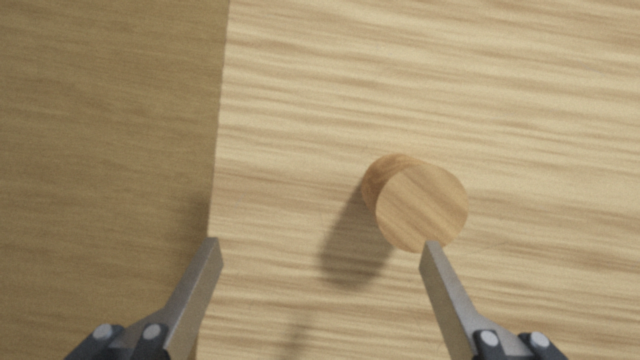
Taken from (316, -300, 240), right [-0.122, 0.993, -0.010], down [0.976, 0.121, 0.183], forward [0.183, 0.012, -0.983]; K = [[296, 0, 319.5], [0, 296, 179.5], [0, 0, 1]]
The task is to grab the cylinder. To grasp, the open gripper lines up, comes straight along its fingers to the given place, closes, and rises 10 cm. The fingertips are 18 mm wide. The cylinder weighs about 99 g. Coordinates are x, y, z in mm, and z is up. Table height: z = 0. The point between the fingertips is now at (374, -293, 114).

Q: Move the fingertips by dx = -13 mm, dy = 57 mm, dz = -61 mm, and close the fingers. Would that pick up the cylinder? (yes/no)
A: yes

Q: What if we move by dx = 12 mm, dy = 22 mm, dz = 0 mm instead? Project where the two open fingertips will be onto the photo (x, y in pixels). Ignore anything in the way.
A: (267, 281) and (464, 284)

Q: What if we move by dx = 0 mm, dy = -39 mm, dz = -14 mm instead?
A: (152, 230) and (334, 233)

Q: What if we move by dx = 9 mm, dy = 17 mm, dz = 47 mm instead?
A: (223, 351) and (524, 357)

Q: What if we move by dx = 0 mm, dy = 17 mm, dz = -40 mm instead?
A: (272, 226) and (427, 229)
